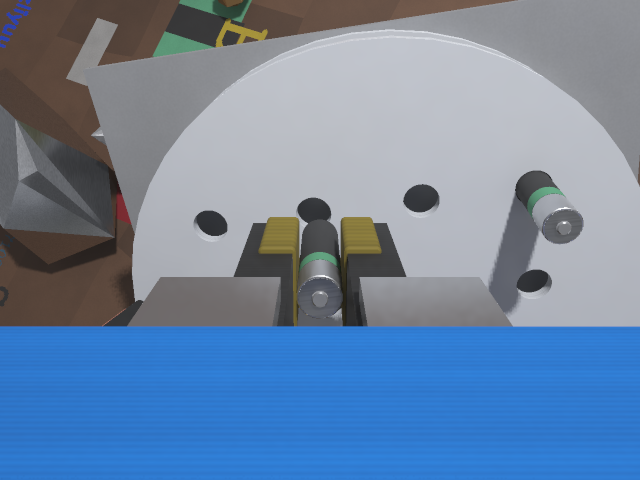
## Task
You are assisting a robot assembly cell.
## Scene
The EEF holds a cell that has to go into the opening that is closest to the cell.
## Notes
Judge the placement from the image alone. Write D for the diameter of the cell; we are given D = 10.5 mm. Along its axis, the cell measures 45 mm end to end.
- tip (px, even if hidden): [319, 236]
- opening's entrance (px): [313, 214]
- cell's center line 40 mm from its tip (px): [319, 290]
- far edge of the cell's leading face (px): [317, 252]
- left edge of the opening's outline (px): [296, 211]
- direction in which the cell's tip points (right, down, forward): [0.00, -0.32, 0.95]
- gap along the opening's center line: 16.4 mm
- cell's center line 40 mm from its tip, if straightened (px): [309, 310]
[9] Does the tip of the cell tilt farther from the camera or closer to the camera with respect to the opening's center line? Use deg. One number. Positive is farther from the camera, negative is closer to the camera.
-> +7.7
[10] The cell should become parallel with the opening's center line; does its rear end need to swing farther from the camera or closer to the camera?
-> farther
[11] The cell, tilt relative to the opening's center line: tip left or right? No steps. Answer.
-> left
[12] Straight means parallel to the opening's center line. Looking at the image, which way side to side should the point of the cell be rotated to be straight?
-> Right
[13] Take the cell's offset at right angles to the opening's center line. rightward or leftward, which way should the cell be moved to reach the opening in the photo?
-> leftward
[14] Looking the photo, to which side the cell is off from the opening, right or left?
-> Right
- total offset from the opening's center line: 3.0 mm
